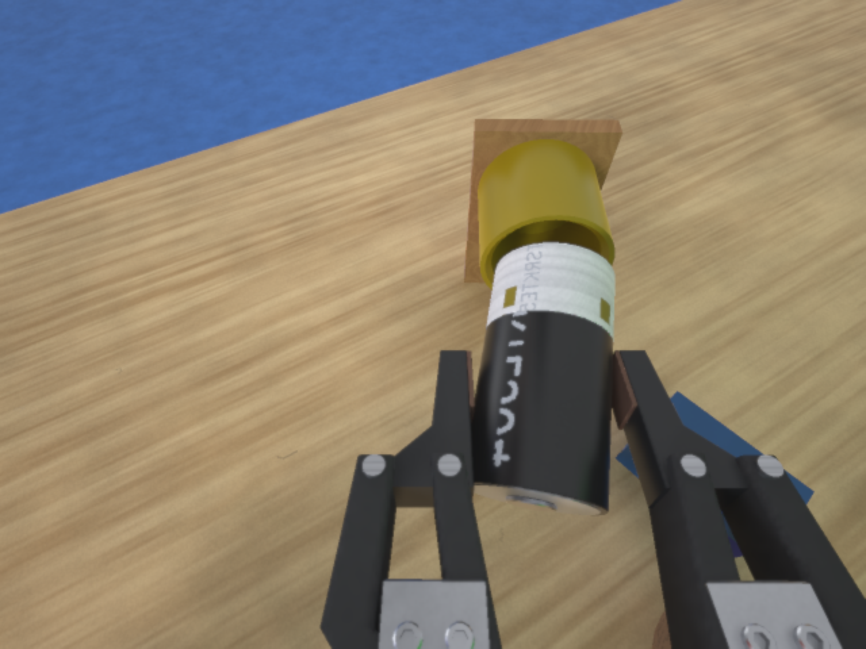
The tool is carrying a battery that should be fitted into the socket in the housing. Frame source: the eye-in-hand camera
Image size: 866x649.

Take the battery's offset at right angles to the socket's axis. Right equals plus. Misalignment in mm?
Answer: 1.6 mm
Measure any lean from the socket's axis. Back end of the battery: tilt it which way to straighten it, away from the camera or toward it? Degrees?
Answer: Toward the camera, 5°
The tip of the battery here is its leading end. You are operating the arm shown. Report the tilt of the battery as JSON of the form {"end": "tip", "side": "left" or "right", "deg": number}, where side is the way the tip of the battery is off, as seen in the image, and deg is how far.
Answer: {"end": "tip", "side": "right", "deg": 11}
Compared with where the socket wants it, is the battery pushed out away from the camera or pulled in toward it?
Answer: Pulled in
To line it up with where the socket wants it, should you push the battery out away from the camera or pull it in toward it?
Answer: Push out
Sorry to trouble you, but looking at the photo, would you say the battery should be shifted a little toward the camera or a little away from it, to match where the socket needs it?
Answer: away
